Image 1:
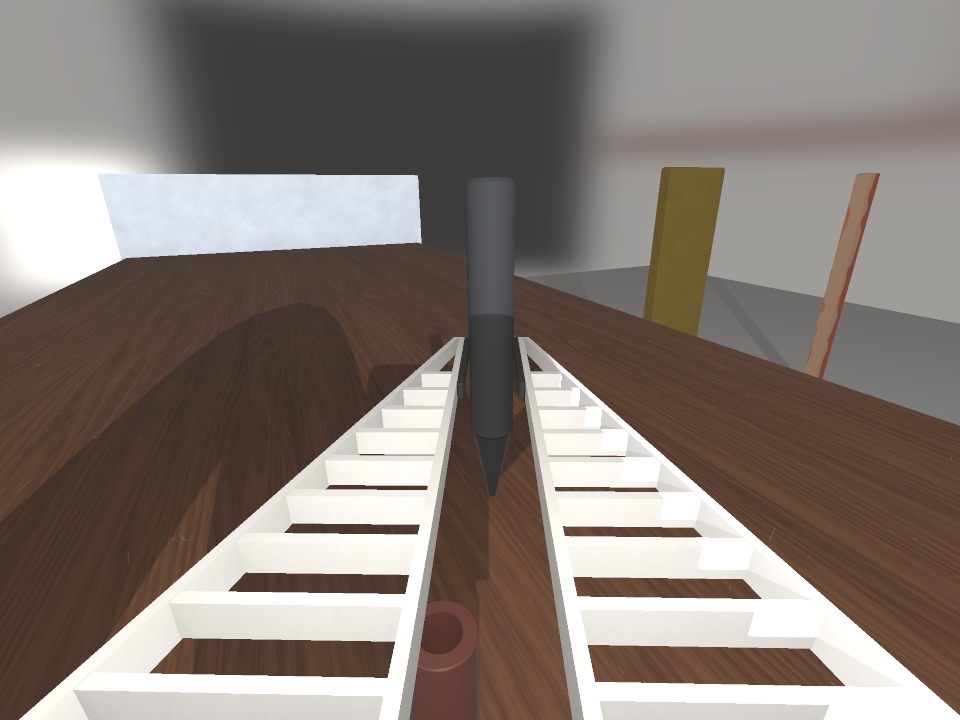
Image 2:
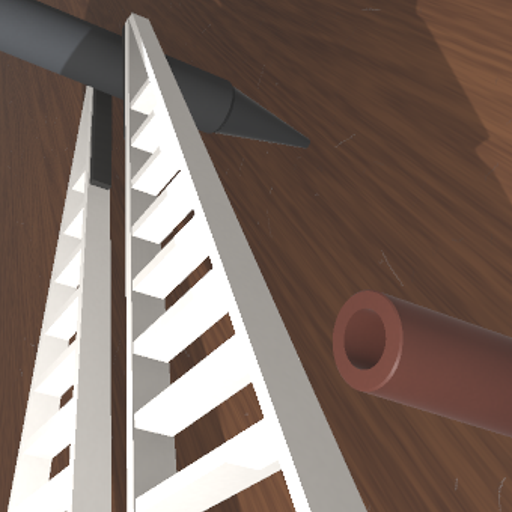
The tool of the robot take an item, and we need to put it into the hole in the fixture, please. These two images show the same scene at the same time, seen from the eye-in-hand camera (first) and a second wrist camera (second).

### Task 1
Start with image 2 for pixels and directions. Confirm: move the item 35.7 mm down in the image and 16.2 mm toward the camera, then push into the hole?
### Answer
Yes. It's already straight, so go ahead.
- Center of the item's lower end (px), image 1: (492, 494)
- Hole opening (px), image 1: (440, 632)
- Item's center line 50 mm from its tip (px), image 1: (491, 347)
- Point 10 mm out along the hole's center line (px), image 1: (438, 603)
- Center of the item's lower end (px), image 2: (307, 143)
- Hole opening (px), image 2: (364, 338)
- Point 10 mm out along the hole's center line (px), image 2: (324, 325)
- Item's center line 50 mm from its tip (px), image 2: (114, 64)
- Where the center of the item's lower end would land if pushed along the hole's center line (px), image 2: (361, 165)
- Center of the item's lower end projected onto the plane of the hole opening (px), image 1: (492, 533)
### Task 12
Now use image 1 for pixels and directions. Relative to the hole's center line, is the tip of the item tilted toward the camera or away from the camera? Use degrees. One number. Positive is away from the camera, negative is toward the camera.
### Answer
-2
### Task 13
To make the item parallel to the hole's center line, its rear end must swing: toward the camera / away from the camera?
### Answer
Toward
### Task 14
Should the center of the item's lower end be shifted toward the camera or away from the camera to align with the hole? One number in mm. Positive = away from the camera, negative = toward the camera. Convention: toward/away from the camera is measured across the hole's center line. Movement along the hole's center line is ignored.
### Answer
-35.8
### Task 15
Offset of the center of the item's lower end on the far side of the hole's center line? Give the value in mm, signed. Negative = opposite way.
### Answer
+35.8
